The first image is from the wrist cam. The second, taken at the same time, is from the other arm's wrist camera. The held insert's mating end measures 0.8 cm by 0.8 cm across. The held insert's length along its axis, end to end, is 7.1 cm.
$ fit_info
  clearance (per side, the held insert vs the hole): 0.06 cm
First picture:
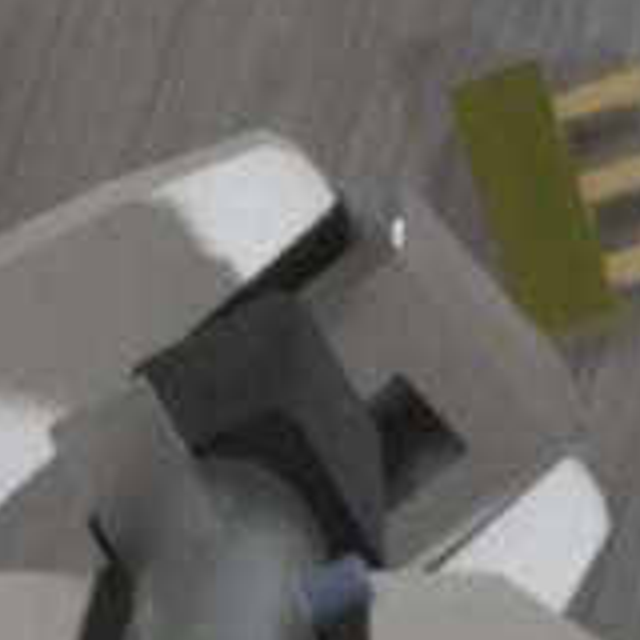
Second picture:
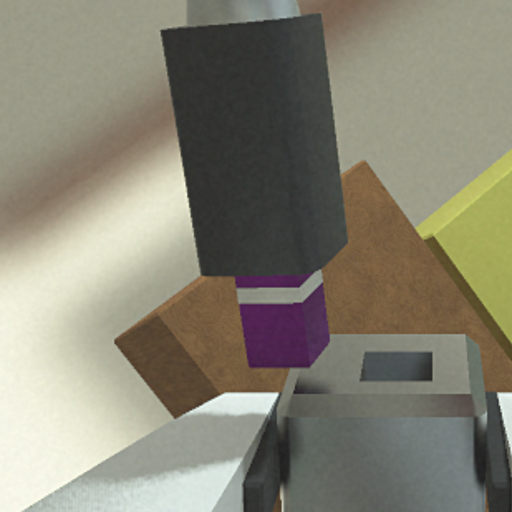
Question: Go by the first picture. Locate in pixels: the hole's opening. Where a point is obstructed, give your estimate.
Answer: [392, 444]

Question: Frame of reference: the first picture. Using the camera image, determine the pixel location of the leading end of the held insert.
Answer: [260, 362]

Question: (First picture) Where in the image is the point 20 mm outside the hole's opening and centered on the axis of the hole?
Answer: [409, 555]

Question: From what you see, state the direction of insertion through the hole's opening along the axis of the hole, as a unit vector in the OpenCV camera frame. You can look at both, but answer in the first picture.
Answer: [-0.01, -0.30, 0.95]

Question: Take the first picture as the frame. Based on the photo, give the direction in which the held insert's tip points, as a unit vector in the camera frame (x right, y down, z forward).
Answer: [0.03, -0.22, 0.98]

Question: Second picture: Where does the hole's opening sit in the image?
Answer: [397, 365]

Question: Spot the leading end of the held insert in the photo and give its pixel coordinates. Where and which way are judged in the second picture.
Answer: [290, 355]

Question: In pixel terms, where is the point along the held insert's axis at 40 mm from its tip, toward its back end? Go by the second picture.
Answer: [244, 27]

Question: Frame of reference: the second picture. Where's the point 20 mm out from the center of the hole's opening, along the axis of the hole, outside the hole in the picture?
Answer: [395, 215]

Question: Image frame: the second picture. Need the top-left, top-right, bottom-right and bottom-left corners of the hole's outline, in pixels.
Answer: [364, 351], [432, 351], [432, 381], [359, 381]

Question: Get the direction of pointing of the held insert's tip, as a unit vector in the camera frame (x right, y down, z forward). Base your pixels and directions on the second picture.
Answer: [0.09, 0.96, 0.28]

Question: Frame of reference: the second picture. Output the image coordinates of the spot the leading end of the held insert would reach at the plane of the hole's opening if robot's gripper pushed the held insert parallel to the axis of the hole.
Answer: [291, 375]

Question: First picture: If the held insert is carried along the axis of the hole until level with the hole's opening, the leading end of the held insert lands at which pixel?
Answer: [260, 350]

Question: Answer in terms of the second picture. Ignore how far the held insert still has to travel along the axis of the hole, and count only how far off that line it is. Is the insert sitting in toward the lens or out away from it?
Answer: in

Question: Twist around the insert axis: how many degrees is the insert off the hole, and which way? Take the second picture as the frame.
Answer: 12°, clockwise

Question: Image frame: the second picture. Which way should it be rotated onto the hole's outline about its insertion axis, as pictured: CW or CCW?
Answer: CCW

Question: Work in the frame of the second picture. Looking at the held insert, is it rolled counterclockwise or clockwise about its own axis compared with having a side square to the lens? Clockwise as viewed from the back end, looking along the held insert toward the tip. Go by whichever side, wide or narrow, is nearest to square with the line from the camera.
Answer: Clockwise

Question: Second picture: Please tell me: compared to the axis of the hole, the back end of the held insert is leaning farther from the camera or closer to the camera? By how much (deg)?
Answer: Farther, 2 deg

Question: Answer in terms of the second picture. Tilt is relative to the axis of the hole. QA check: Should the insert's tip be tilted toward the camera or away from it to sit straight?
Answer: The tip should be tilted 2° away from the camera.
